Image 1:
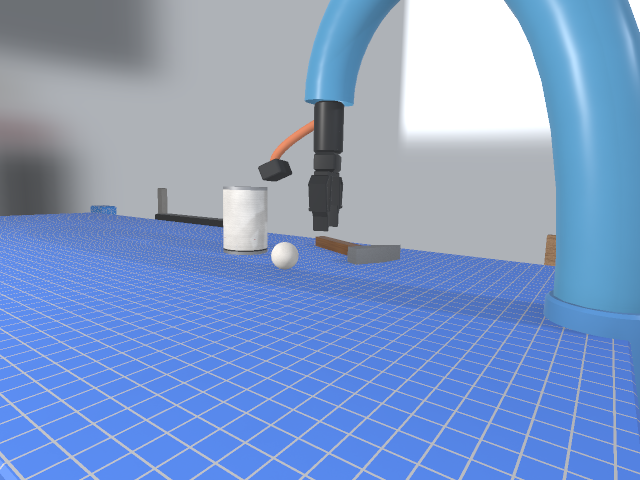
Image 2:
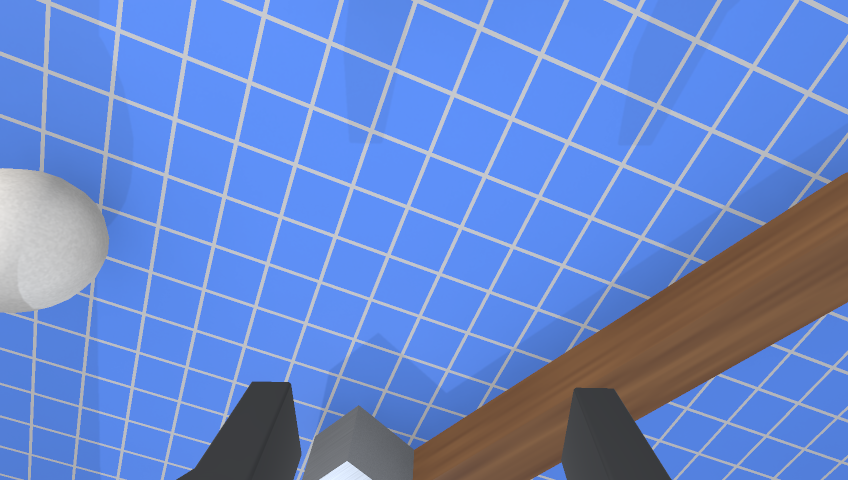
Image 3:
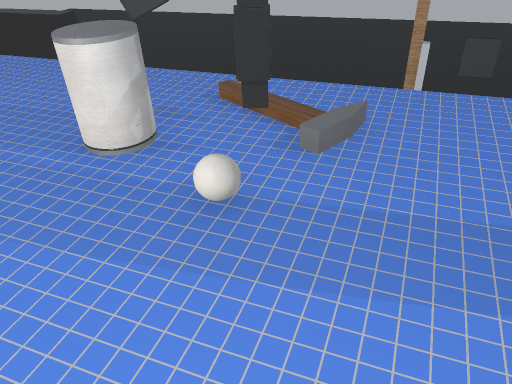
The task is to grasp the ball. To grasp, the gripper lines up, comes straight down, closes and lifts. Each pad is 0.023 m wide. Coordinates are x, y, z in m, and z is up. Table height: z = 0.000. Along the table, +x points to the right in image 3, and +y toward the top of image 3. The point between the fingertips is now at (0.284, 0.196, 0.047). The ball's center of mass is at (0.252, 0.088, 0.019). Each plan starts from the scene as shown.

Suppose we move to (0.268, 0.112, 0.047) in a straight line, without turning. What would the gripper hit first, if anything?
Nothing

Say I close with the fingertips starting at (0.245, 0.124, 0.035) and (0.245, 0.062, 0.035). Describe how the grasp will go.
It slips out of the fingers as they lift.

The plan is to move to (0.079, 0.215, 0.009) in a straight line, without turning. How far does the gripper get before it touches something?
About 0.054 m

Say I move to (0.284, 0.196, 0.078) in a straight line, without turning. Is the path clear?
Yes.
